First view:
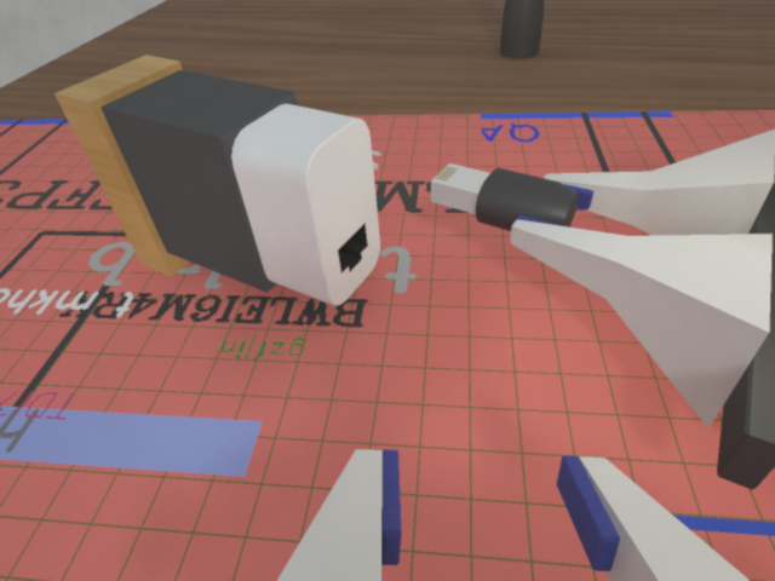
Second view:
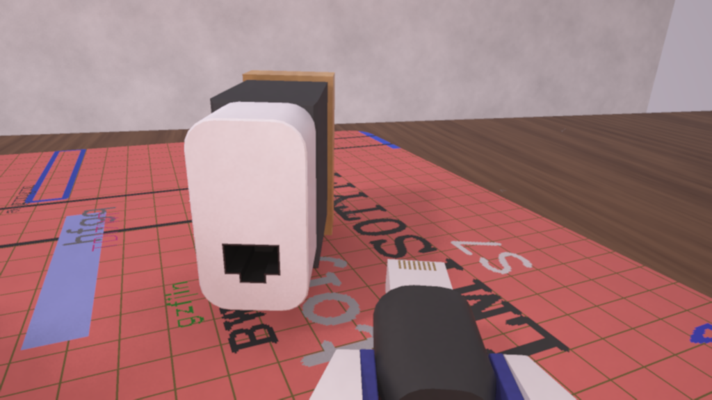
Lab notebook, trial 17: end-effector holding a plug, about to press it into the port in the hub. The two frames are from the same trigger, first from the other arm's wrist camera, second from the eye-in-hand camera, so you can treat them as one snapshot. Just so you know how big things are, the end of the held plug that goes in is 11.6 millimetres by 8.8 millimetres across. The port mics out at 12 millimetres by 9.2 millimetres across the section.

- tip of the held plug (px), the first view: (439, 182)
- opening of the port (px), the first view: (353, 247)
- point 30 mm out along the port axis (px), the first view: (460, 282)
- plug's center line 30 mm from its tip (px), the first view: (539, 208)
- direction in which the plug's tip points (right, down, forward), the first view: [-0.85, -0.32, 0.42]
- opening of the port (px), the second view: (251, 259)
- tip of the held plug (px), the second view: (414, 274)
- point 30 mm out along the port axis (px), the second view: (212, 346)
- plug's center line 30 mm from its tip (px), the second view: (432, 376)
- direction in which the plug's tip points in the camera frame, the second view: [0.03, -0.37, 0.93]
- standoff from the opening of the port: 7.1 mm
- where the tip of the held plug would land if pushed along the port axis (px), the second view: (410, 258)
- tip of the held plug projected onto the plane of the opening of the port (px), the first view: (418, 176)
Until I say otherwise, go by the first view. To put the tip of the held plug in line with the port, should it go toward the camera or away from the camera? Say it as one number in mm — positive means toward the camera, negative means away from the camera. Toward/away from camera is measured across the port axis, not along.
26.8
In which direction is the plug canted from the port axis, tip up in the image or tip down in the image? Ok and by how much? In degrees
up, 1°
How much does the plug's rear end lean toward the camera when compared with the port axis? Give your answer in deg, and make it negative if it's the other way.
1
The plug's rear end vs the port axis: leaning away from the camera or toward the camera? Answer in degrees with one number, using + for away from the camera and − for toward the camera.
-1
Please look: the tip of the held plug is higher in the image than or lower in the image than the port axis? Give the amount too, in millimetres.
higher, 23.5 mm
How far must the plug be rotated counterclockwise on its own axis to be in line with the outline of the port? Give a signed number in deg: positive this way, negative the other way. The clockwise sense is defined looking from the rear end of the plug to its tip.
1
